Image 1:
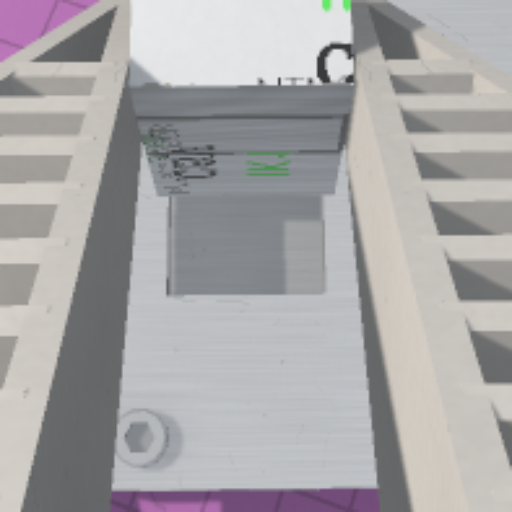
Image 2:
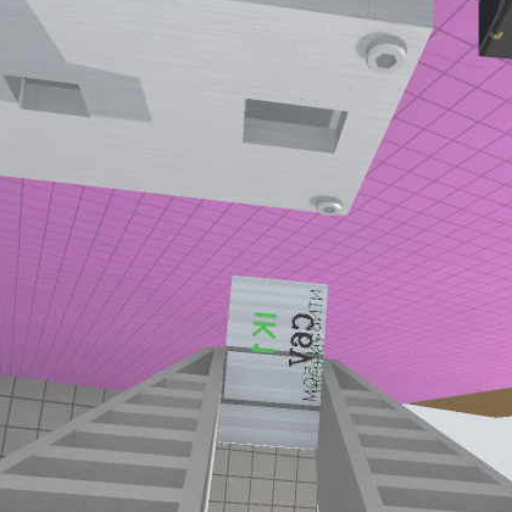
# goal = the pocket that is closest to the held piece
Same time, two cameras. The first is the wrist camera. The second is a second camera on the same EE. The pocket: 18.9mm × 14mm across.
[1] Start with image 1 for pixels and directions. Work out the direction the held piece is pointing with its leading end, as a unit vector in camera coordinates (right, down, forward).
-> [0.00, 0.43, 0.90]
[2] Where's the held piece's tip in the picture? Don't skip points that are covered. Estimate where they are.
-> [245, 136]
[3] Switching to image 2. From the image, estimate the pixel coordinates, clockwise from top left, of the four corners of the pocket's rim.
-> [244, 98], [348, 111], [334, 153], [242, 142]
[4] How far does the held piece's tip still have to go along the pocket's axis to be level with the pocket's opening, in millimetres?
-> 31.4 mm
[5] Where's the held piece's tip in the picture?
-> [277, 288]
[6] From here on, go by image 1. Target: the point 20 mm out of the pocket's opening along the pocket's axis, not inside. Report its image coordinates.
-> [245, 198]
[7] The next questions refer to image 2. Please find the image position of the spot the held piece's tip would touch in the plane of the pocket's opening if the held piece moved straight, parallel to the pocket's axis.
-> [290, 138]
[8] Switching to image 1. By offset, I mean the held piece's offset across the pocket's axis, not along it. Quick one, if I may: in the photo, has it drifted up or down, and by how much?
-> Up, 3.7 mm
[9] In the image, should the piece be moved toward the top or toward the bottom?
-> Bottom
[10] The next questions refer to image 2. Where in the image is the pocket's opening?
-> [292, 127]
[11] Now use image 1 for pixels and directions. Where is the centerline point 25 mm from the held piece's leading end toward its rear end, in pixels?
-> [242, 33]
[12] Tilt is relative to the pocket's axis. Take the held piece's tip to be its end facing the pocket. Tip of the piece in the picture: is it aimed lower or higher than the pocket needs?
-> lower
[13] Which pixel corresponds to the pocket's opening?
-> [246, 236]
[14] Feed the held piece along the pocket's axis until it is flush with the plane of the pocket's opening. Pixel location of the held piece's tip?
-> [246, 206]
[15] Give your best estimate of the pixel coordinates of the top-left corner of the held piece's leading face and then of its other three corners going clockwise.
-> [160, 79], [330, 78], [334, 194], [157, 196]
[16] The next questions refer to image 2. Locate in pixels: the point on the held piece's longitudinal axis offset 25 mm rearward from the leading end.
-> [266, 423]
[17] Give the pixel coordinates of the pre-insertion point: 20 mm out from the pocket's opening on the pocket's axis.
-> [284, 224]
